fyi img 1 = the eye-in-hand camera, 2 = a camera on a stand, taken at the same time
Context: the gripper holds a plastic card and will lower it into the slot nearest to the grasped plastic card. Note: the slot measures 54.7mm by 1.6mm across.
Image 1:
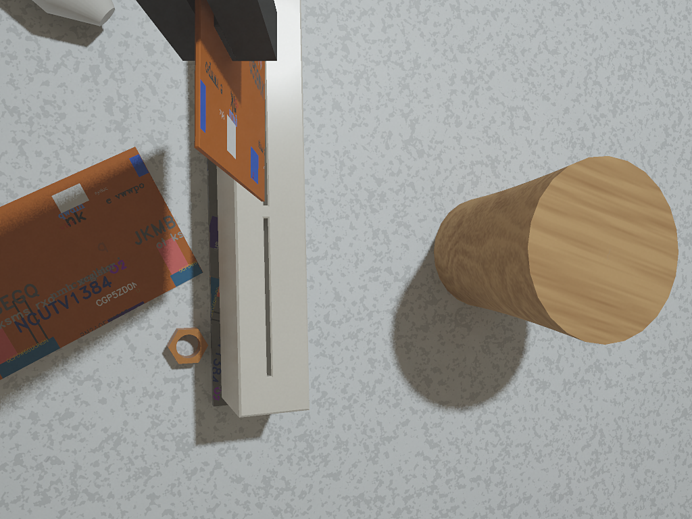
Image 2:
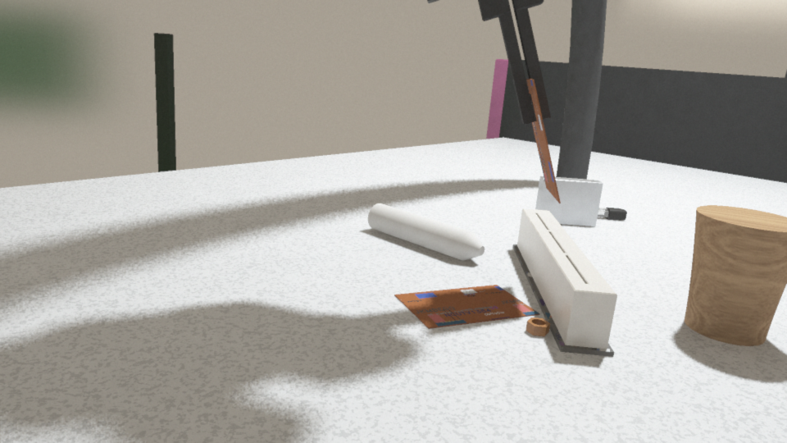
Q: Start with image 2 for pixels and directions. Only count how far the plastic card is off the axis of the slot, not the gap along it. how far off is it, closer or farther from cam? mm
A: closer, 4 mm
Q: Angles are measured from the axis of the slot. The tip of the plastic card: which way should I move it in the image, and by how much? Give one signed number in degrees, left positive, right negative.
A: 20°
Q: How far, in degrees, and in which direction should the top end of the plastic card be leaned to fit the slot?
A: 20° to the right
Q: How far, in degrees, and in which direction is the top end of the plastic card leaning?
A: 20° to the left
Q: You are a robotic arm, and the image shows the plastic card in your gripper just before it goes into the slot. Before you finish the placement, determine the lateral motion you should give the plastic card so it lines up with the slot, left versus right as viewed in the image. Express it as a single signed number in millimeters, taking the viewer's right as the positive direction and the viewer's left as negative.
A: +8 mm
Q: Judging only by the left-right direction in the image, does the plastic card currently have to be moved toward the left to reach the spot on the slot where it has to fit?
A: No
